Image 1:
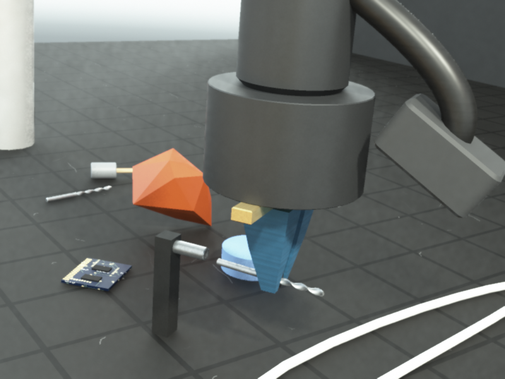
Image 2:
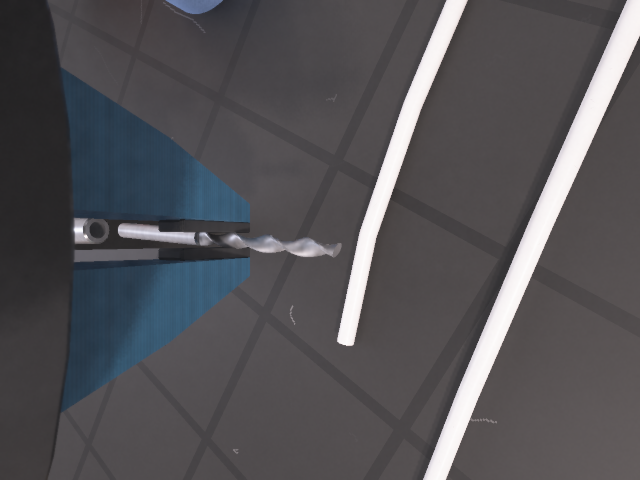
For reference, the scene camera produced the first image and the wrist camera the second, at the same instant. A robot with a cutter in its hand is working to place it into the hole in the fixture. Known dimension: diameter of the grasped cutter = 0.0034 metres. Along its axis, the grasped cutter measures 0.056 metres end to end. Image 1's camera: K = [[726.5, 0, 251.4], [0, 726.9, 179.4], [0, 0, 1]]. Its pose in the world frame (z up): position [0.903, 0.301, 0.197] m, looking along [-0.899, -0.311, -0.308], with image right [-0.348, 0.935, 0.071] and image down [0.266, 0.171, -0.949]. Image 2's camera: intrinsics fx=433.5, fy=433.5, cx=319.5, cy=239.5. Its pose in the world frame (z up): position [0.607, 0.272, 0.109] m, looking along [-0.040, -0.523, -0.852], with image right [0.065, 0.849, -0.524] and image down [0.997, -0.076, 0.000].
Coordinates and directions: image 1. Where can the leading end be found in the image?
(217, 261)

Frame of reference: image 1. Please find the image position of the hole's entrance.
(206, 254)

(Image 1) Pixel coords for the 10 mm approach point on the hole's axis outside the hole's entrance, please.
(224, 258)

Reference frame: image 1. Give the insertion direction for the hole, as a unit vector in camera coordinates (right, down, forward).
[-0.91, -0.19, 0.38]

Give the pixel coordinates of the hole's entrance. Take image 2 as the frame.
(97, 229)

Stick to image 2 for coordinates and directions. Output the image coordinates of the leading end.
(123, 230)

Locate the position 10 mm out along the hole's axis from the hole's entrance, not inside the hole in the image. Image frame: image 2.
(123, 229)

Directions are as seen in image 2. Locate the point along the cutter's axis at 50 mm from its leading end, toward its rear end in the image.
(304, 246)

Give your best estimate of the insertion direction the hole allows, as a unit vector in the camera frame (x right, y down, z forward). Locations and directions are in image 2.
[-0.85, 0.00, 0.52]

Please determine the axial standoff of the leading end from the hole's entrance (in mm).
7 mm

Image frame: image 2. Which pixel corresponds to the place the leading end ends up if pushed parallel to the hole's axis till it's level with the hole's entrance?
(106, 230)

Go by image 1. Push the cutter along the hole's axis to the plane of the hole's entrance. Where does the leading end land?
(206, 258)

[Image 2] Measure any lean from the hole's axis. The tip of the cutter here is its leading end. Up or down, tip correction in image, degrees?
Down 4°

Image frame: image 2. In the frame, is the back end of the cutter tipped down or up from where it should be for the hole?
down

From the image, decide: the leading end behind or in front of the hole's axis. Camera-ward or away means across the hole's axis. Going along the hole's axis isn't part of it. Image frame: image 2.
behind

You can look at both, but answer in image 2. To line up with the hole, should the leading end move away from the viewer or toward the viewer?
toward
